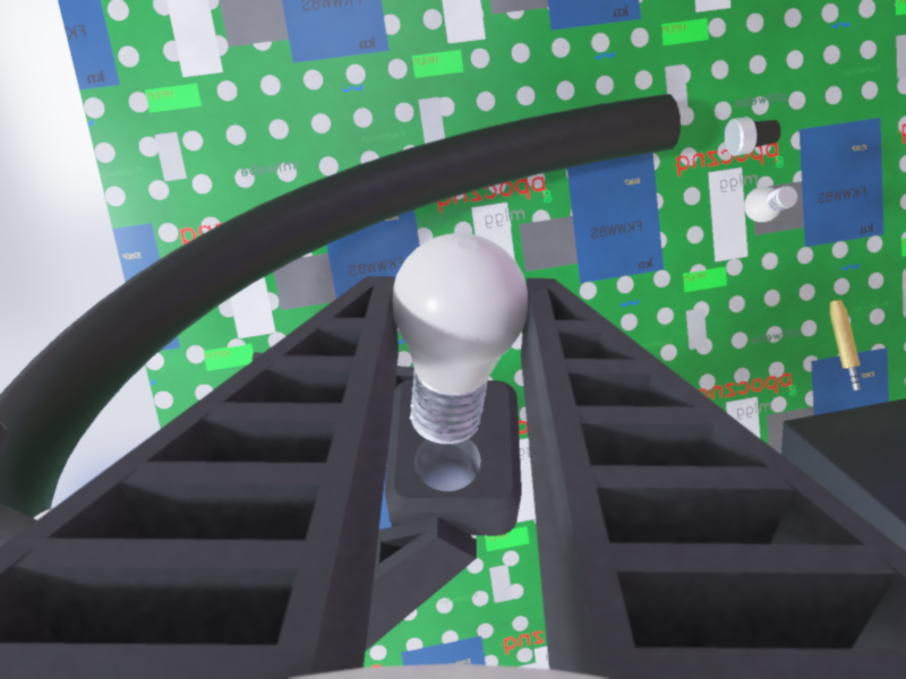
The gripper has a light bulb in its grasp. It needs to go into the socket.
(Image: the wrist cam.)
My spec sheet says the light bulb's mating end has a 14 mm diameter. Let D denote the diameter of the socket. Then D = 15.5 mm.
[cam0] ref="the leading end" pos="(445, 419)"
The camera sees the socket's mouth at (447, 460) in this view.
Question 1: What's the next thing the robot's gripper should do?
Tilt the light bulb's rear end 6° to the left and 12° toward the viewer, pivoting on its leading end. Shift the light bulb 6 mm away from the viewer. Then slide it straight in.
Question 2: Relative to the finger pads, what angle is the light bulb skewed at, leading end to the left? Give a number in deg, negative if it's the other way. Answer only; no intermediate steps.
5
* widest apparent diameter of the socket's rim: 66 px
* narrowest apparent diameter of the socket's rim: 59 px
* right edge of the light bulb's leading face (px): (479, 420)
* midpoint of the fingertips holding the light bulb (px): (460, 317)
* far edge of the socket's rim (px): (447, 431)
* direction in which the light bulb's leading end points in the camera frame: [-0.11, 0.77, 0.63]
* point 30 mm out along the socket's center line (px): (446, 390)
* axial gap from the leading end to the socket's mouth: 28 mm
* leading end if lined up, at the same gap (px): (446, 394)
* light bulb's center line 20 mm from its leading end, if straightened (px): (444, 359)
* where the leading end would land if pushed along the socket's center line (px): (446, 483)
